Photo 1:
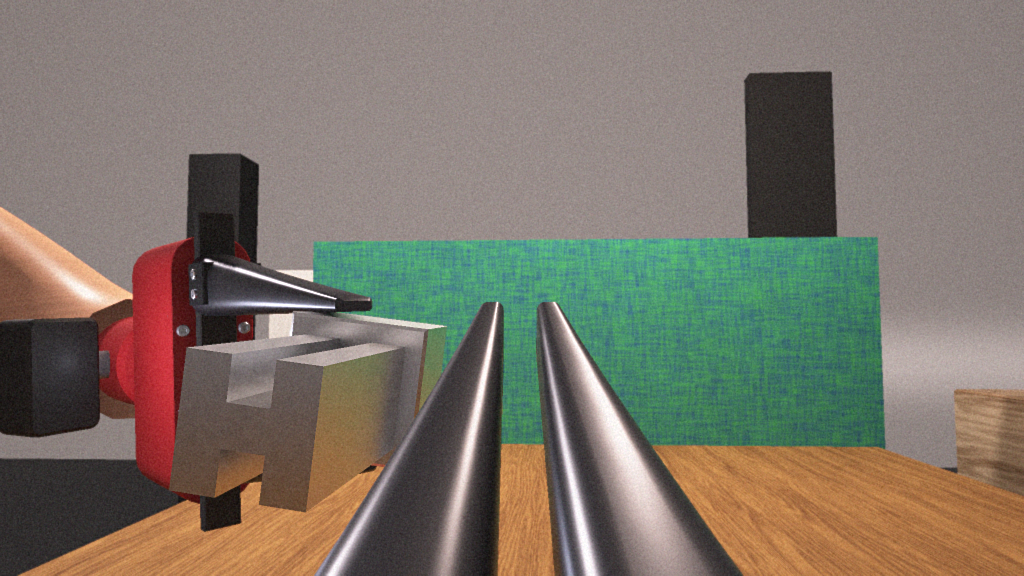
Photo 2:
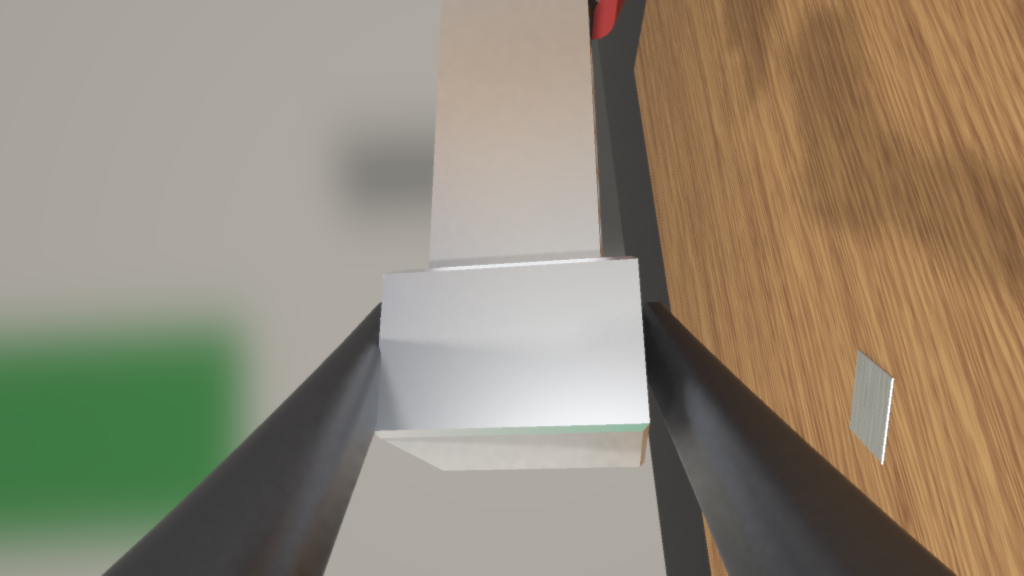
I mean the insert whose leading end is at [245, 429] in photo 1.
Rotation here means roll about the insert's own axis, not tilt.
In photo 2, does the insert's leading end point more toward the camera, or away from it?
Away

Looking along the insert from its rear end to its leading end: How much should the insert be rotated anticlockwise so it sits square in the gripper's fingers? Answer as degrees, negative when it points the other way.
-9

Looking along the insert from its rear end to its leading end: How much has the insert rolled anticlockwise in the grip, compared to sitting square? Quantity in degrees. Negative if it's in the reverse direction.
9

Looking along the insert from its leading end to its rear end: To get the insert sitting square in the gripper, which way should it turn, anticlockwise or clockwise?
Anticlockwise

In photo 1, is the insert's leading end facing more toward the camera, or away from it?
Toward
